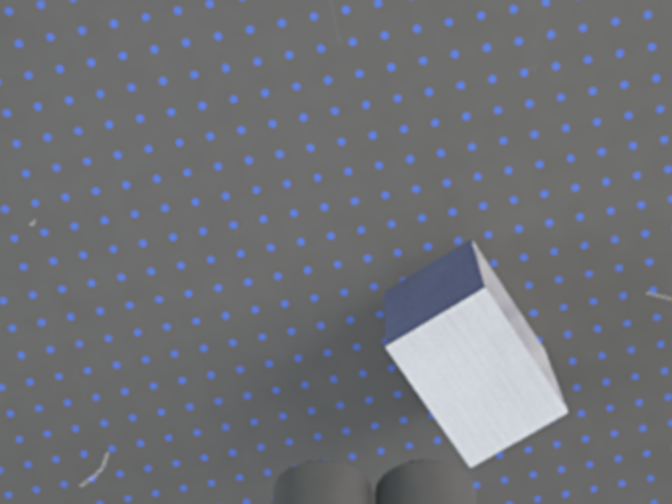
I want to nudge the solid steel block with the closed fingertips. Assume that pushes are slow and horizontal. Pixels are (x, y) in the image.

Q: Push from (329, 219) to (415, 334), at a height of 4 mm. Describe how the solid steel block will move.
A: It slides, and turns counterclockwise by about 60° (seen from above).
